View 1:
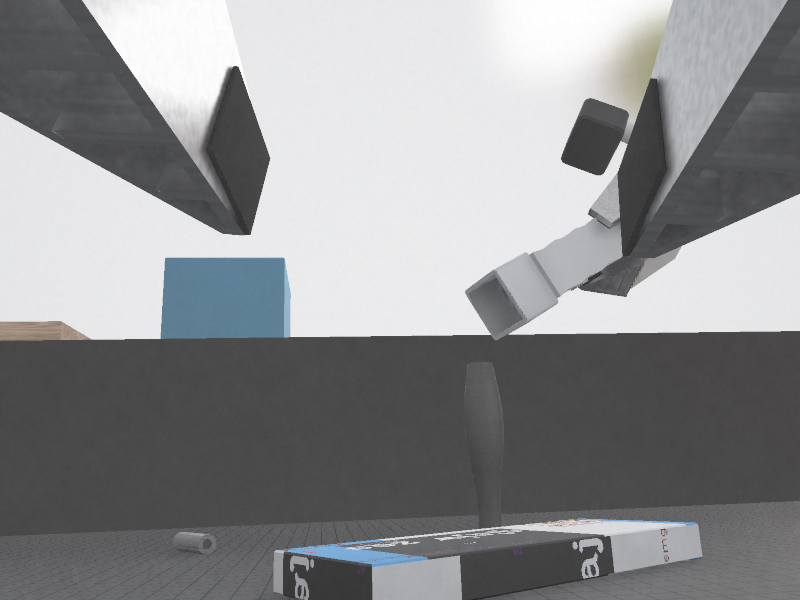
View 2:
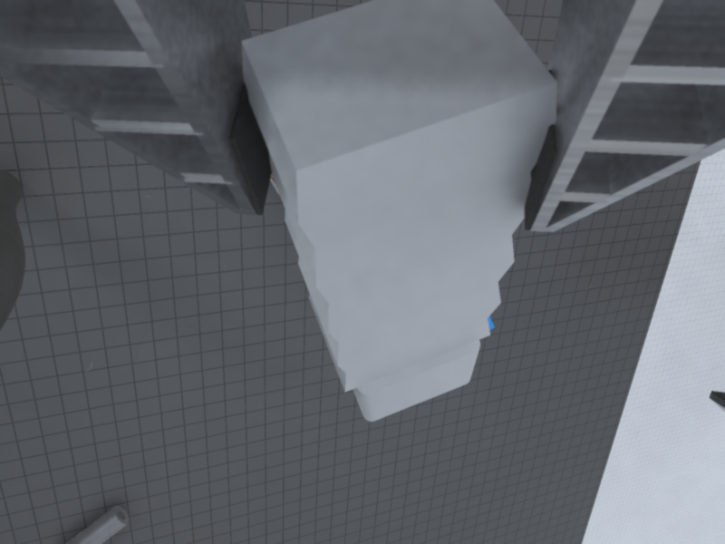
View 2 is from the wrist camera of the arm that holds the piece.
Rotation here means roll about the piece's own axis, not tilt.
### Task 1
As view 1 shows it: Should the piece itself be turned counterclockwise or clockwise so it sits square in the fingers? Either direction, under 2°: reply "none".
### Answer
counterclockwise
